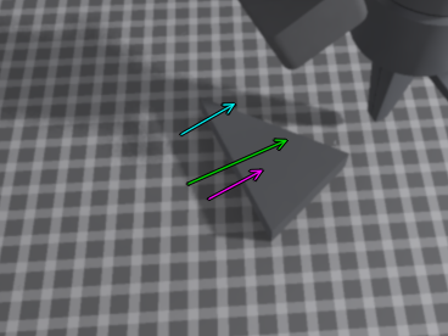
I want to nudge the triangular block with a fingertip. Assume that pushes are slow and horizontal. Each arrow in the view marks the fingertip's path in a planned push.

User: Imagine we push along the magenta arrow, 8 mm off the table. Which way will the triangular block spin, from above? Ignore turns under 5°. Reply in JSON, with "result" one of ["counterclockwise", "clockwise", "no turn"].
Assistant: {"result": "no turn"}
